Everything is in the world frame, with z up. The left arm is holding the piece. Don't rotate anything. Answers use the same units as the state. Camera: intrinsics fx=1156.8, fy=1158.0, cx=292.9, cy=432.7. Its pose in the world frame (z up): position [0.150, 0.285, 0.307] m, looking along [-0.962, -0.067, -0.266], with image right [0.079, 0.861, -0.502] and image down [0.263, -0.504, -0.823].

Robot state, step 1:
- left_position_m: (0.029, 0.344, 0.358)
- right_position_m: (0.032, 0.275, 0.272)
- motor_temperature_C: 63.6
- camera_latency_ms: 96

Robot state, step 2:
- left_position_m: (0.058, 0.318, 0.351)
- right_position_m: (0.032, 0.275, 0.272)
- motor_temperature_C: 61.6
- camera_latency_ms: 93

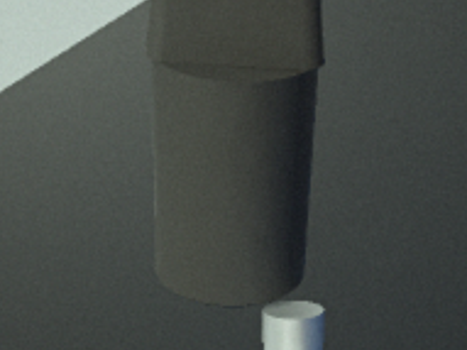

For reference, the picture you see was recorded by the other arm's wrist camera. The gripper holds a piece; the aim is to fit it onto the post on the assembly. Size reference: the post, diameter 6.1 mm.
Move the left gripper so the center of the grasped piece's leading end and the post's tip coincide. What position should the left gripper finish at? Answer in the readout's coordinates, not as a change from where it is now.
(0.064, 0.322, 0.345)
